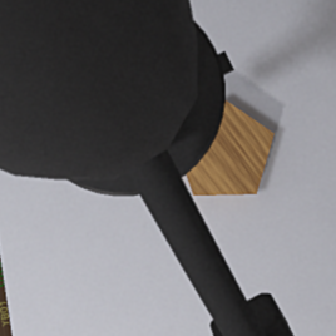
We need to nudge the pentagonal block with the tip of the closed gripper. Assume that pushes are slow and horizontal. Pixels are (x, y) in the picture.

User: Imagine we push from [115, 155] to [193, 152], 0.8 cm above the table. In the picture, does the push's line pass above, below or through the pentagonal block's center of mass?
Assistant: Through it

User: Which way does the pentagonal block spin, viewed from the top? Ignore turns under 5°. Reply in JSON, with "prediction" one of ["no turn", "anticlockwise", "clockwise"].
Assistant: {"prediction": "no turn"}
